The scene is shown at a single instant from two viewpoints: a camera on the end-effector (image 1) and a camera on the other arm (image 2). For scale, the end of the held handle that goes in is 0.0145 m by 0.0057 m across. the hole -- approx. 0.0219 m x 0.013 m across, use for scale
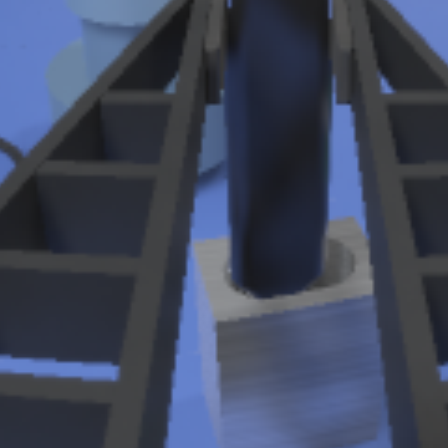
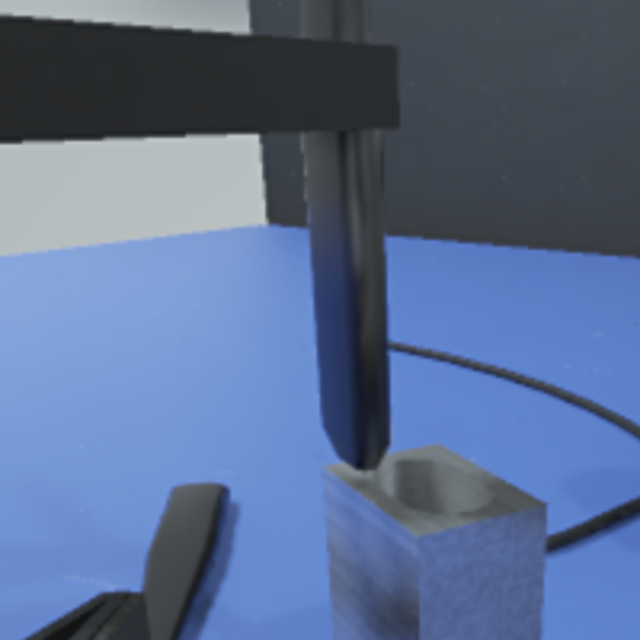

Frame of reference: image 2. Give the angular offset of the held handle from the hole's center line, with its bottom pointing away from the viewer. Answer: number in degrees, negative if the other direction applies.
0
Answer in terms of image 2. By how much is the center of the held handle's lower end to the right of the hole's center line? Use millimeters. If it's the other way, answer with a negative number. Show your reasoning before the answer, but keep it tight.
Bottom at (357, 460), hole at (429, 484)
Gap along the axis ≈ 3.8 mm
Pushed straight in, it lands at (358, 486)
Its miss has a component of 70.6 px to the left
Scale that way ≈ 7.23 px/mm
Offset = 70.6 / 7.23 = 9.8 mm
So: -9.8
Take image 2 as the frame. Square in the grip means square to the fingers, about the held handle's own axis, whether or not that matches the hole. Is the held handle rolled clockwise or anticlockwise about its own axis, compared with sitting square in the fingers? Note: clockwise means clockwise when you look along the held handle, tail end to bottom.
anticlockwise
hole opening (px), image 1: (289, 266)
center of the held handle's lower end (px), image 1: (278, 289)
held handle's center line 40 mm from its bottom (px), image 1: (278, 61)
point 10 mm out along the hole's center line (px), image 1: (290, 219)
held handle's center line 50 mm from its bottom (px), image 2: (336, 41)
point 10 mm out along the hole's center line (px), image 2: (428, 414)
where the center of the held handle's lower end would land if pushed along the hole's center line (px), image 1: (278, 306)
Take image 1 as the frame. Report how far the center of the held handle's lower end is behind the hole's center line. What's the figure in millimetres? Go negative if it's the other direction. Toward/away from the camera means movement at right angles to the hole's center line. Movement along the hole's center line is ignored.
-9.6
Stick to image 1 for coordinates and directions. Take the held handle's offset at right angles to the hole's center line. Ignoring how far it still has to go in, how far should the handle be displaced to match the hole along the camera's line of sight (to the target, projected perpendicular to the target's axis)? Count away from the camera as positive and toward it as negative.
+9.6 mm
